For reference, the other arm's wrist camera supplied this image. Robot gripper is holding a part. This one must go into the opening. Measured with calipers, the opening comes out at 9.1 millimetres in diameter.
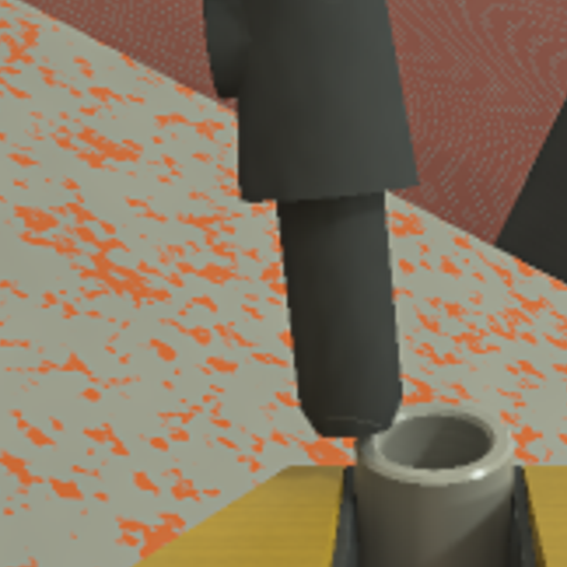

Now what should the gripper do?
Swing the part's tail end 4° right and 17° towards the camera, pivoting on its leading end. Shift the part 6.4 mm right. Then guide it straight in.
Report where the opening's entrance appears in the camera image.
[433, 438]
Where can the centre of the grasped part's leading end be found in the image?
[354, 429]
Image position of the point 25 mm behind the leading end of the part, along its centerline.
[320, 103]
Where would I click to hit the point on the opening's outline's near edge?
[435, 467]
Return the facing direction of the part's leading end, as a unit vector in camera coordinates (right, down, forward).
[0.08, 0.94, 0.32]
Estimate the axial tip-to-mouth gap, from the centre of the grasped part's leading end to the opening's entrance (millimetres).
1.0 mm
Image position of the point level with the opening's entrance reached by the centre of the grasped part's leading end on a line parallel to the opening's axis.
[354, 440]
